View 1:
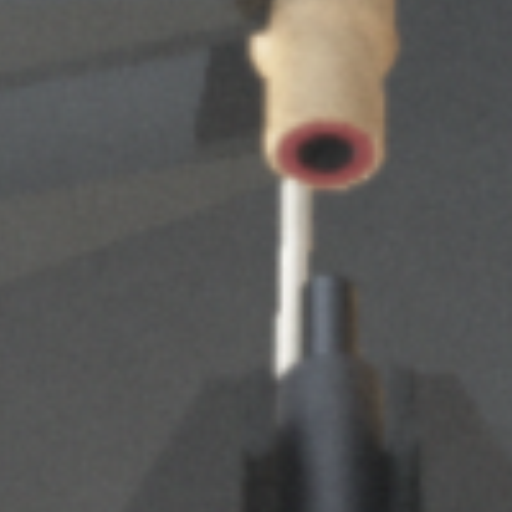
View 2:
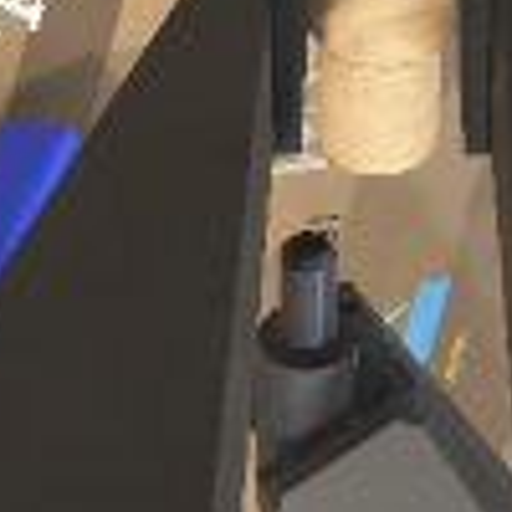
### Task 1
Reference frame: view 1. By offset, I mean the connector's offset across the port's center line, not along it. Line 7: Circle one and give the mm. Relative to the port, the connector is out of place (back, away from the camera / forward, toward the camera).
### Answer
Back, away from the camera, 6 mm
